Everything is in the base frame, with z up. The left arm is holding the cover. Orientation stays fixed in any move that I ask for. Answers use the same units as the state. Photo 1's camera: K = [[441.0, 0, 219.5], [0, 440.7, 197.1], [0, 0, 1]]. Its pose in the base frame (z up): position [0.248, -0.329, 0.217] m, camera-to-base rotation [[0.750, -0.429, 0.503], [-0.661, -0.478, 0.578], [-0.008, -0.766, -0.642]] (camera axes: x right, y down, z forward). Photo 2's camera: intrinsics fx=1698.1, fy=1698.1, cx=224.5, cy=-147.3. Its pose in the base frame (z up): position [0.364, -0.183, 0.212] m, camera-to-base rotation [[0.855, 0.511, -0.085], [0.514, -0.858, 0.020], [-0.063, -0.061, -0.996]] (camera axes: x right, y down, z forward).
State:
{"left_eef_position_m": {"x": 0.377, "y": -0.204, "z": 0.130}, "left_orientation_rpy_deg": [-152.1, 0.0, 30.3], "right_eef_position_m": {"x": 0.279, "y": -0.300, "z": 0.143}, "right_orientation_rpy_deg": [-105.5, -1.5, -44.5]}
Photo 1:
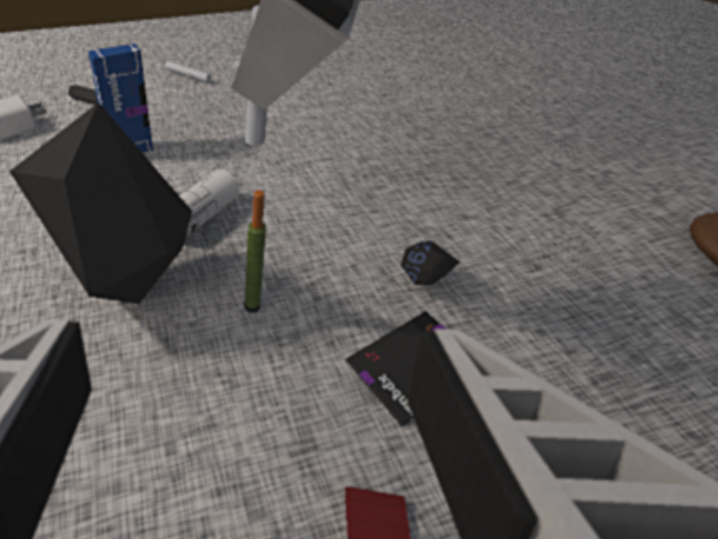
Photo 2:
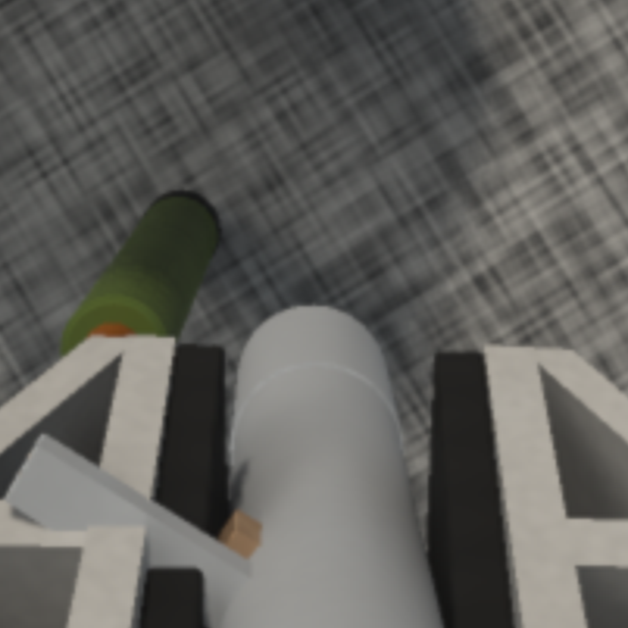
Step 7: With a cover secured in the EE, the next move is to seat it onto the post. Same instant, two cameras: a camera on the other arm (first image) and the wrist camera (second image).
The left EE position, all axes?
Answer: {"x": 0.377, "y": -0.204, "z": 0.130}
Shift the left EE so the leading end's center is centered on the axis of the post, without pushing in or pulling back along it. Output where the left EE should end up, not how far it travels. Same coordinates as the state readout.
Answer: {"x": 0.366, "y": -0.219, "z": 0.130}
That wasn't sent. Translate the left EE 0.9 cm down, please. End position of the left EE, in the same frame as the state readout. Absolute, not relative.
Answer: {"x": 0.377, "y": -0.204, "z": 0.121}
